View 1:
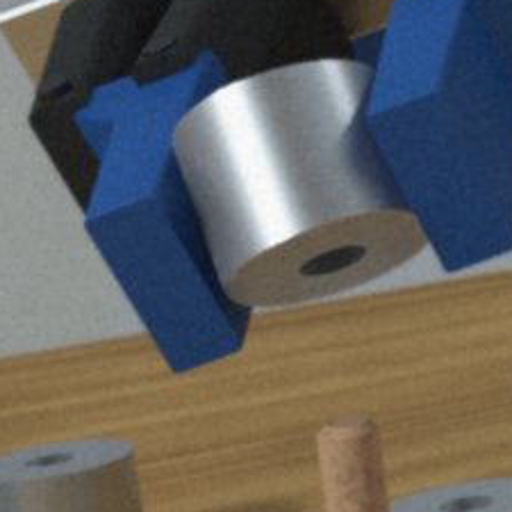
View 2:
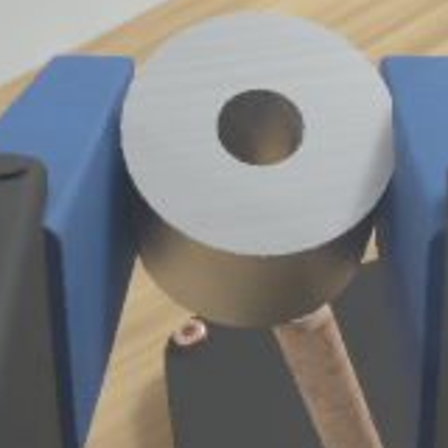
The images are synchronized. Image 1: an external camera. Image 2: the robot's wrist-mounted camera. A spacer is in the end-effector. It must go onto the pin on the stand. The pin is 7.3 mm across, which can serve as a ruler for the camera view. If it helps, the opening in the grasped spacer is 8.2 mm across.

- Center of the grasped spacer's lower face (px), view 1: (333, 260)
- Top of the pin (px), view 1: (346, 422)
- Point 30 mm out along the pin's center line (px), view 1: (312, 175)
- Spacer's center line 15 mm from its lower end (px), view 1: (292, 150)
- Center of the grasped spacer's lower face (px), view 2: (250, 215)
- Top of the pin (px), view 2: (296, 306)
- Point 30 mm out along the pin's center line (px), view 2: (223, 118)
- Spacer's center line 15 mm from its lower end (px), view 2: (257, 152)
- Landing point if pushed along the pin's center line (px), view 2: (295, 328)
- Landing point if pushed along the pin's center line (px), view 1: (354, 415)
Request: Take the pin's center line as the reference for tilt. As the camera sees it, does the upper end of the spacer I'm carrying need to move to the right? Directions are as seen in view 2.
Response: No
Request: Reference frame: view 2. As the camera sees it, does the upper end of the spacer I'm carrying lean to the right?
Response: Yes
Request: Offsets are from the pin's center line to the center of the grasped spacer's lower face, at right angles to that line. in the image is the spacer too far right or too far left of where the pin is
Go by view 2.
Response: too far left
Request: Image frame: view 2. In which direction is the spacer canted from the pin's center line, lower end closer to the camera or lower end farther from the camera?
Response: Farther
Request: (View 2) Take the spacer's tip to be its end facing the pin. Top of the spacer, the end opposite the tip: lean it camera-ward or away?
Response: Away
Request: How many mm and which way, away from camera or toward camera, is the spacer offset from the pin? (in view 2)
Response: 3 mm toward the camera.
